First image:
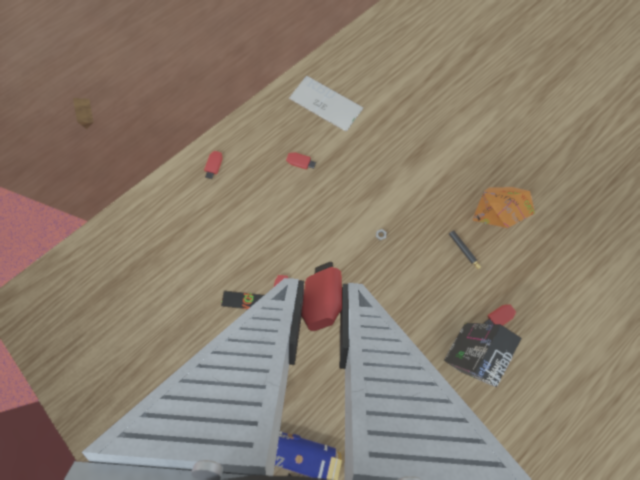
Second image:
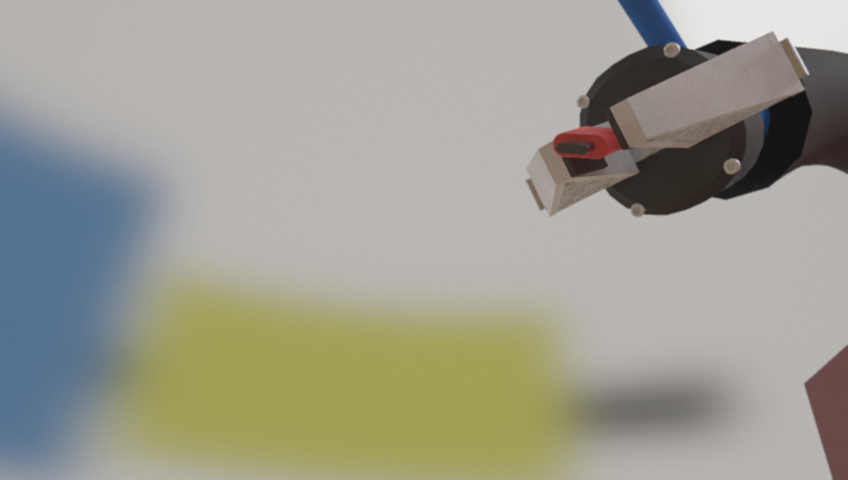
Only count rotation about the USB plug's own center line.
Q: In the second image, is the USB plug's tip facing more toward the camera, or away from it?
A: Toward

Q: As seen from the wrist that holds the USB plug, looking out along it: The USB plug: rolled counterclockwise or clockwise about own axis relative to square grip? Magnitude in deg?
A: 31.4 degrees counterclockwise

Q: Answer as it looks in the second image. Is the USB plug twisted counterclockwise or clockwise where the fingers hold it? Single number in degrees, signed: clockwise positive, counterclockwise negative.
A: 31.4
